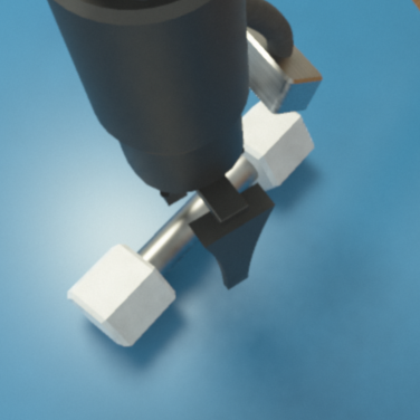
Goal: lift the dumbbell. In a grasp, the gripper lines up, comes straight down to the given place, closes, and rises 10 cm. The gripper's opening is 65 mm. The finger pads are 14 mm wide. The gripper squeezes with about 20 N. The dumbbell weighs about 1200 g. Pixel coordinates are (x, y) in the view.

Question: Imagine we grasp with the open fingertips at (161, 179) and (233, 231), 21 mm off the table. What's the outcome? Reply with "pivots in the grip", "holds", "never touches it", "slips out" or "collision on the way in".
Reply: holds
